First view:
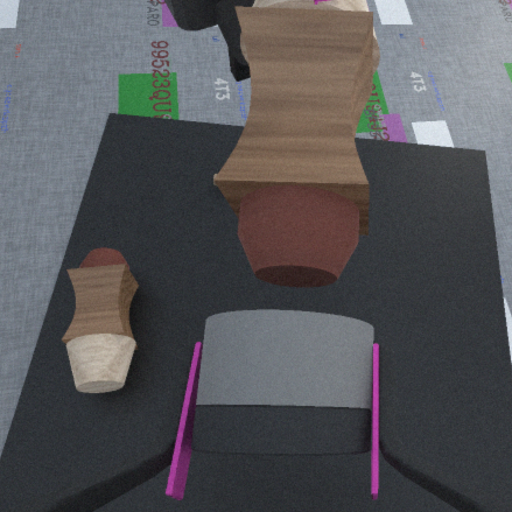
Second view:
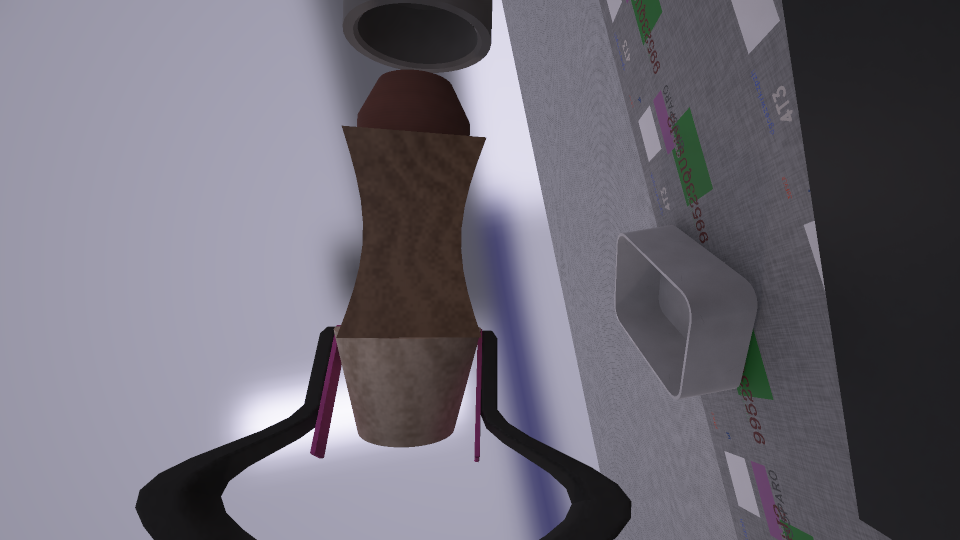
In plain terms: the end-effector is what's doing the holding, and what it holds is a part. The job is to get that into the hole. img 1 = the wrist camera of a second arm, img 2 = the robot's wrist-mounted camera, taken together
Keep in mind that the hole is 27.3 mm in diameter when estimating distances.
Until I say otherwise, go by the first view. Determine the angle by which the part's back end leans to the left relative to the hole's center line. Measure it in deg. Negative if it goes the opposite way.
0
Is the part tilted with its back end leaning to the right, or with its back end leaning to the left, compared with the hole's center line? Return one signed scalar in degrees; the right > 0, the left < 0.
0
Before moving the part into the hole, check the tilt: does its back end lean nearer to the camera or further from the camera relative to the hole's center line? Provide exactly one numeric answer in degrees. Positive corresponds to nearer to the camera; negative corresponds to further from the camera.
0
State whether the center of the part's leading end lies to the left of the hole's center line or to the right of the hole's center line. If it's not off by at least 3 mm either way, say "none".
none
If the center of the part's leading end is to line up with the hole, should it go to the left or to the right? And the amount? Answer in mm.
0.2 mm left
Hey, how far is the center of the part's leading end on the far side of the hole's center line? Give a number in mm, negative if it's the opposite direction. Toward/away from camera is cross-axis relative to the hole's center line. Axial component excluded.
-0.4
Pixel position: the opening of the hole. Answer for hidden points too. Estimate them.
(292, 326)
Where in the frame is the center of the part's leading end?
(296, 277)
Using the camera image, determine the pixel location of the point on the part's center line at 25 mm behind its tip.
(303, 170)
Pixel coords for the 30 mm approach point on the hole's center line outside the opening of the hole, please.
(301, 192)
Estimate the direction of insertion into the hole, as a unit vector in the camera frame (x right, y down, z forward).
[-0.02, 0.96, -0.28]
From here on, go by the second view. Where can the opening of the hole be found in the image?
(418, 40)
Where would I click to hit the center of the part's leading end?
(415, 86)
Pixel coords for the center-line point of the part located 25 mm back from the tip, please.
(412, 193)
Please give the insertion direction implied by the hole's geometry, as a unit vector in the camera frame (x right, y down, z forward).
[0.03, -1.00, 0.00]
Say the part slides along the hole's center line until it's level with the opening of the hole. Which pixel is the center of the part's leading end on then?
(416, 41)
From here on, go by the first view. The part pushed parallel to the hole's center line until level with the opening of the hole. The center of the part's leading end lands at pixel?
(293, 326)
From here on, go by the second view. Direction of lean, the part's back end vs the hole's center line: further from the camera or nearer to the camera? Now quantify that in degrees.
0 deg
